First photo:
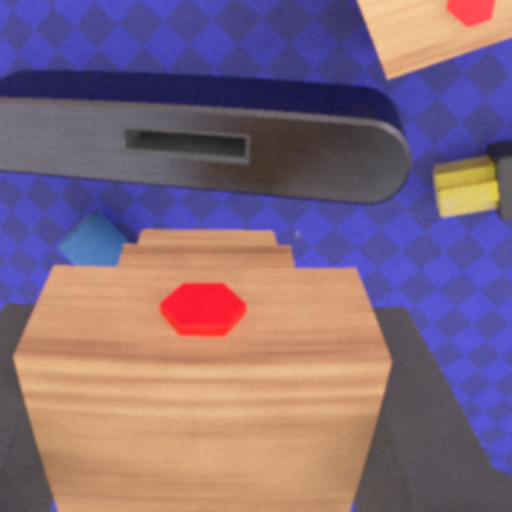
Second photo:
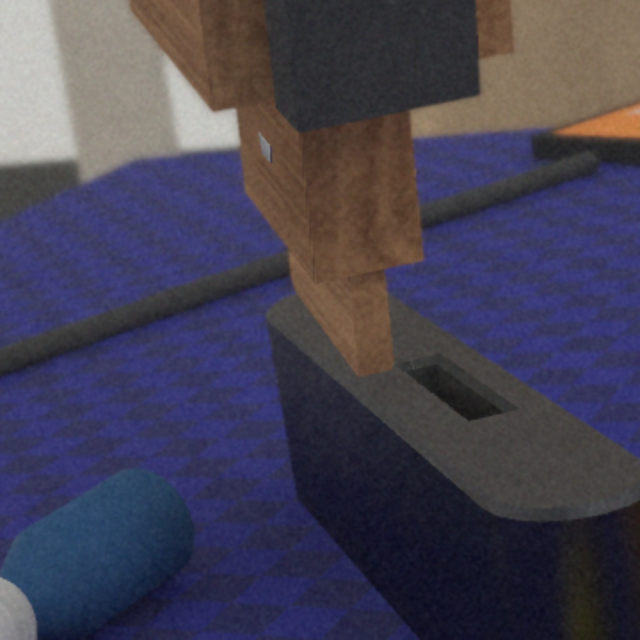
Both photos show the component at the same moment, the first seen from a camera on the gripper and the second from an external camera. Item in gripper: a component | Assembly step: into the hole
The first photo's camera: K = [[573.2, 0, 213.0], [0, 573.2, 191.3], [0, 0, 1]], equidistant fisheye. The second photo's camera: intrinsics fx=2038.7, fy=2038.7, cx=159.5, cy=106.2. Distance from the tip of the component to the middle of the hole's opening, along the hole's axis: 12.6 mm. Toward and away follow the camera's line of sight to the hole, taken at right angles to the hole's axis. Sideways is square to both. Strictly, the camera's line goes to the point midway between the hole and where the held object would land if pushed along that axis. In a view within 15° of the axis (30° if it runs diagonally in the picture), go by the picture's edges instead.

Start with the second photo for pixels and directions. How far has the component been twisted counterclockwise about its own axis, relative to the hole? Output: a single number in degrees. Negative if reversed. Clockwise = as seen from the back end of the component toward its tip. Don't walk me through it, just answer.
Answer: 0

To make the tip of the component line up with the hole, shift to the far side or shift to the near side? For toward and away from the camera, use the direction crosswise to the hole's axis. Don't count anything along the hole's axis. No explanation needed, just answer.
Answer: far side

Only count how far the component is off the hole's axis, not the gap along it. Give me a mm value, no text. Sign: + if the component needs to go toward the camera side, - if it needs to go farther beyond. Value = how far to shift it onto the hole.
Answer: -12
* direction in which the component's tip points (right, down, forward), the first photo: [0.00, -0.41, 0.91]

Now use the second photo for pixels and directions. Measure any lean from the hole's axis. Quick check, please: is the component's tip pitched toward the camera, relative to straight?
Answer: No

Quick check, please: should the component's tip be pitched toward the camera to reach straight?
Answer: Yes
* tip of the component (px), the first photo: (207, 239)
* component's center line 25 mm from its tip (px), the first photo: (205, 314)
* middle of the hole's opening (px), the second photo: (453, 385)

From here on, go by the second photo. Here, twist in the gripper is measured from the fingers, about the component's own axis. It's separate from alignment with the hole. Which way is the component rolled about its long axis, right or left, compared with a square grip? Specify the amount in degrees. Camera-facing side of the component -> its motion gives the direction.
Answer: 0°

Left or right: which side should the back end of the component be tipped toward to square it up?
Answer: Left
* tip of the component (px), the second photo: (341, 328)
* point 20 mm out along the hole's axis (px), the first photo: (154, 181)
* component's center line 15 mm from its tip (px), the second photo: (328, 211)
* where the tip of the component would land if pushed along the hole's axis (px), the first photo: (220, 211)
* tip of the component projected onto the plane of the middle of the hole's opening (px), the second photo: (358, 430)
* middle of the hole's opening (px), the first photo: (182, 144)

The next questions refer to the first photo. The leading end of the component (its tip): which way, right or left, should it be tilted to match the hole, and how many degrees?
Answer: Right, 10°

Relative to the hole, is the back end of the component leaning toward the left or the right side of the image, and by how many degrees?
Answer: Toward the right side, 10 degrees

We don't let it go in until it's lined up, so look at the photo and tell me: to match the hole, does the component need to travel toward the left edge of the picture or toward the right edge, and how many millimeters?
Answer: Toward the left edge, 14 mm

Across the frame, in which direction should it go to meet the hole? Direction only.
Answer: left
